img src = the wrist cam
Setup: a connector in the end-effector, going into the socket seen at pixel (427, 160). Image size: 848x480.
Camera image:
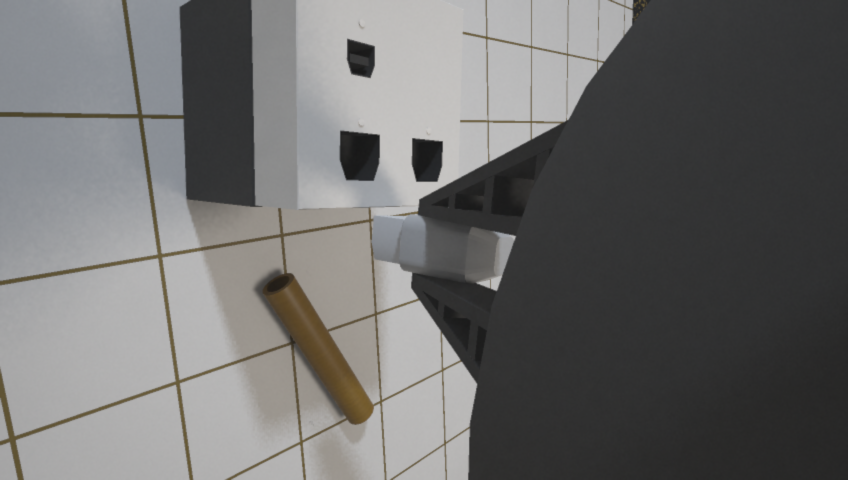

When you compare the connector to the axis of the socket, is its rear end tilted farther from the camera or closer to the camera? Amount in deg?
11 degrees farther
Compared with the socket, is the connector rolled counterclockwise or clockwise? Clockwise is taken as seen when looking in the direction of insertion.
Clockwise
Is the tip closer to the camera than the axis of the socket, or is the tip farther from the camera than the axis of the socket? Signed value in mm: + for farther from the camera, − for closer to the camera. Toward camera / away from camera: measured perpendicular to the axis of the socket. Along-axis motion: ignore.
-18.4
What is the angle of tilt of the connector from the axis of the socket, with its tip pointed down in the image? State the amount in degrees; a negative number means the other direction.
-2
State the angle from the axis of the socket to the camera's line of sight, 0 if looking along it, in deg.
46
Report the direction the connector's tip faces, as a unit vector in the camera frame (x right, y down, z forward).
[-0.84, -0.13, 0.53]
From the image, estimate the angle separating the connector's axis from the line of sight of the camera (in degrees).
53
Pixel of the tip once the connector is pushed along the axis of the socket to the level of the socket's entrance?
(379, 236)
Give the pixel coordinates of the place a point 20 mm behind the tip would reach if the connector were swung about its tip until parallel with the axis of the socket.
(436, 244)
